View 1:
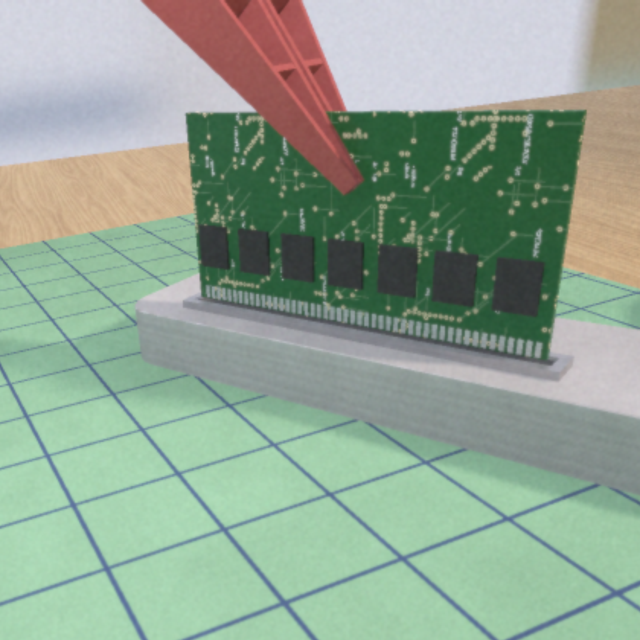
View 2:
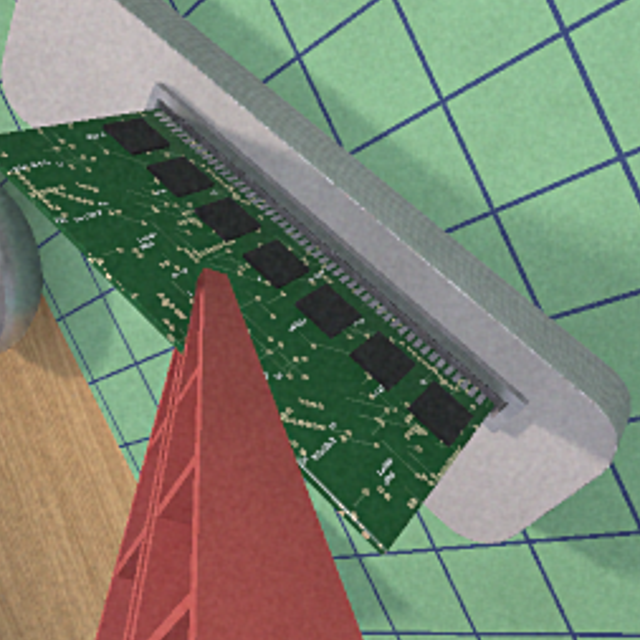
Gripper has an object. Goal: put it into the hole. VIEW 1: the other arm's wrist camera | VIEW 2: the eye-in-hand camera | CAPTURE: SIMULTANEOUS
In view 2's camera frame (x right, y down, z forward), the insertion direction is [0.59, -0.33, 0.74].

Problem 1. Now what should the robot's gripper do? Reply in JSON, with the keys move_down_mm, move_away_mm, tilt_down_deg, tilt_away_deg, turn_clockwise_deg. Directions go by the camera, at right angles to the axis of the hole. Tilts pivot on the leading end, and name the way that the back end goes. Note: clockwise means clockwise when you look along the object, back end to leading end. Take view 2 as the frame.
{"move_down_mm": -0.1, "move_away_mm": 0.0, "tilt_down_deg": 0, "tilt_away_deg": 0, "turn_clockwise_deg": 0}
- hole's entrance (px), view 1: (349, 324)
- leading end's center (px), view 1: (349, 323)
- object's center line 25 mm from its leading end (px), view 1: (350, 226)
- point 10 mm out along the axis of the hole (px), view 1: (349, 286)
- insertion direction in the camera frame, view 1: [0.09, 0.87, 0.48]
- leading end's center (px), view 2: (311, 246)
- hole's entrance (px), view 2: (312, 245)
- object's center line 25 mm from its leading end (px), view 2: (245, 279)
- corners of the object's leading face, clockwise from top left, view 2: (167, 114), (485, 395), (480, 399), (165, 120)
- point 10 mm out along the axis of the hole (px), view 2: (287, 258)
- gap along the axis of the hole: 0 mm
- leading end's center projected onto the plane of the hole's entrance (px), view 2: (312, 246)
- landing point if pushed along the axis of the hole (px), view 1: (349, 324)

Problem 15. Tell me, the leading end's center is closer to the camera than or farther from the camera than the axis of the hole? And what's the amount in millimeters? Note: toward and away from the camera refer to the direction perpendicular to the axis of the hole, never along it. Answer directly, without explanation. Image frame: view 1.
0 mm
